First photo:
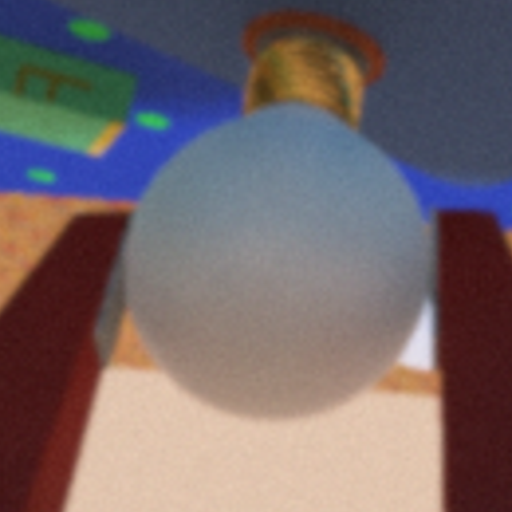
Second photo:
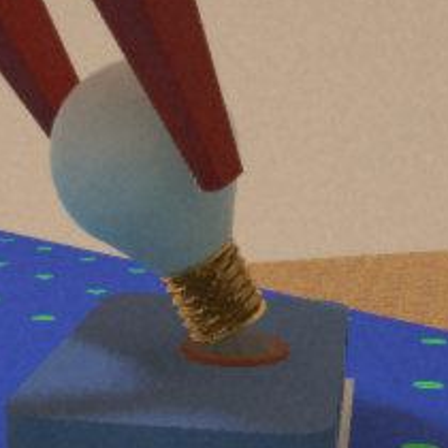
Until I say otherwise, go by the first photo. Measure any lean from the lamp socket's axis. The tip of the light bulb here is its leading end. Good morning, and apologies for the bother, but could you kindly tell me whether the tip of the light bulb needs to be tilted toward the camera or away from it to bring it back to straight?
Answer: Toward
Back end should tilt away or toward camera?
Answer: away
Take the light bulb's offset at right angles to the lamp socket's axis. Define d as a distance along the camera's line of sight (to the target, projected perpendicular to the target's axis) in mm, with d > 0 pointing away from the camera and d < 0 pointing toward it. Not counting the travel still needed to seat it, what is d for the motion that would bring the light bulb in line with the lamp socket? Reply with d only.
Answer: 1.1
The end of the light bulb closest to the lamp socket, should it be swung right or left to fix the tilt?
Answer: It should be swung right.
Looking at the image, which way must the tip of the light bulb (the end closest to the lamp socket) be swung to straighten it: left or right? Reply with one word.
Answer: right
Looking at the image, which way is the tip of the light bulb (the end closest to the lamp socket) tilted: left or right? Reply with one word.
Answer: left
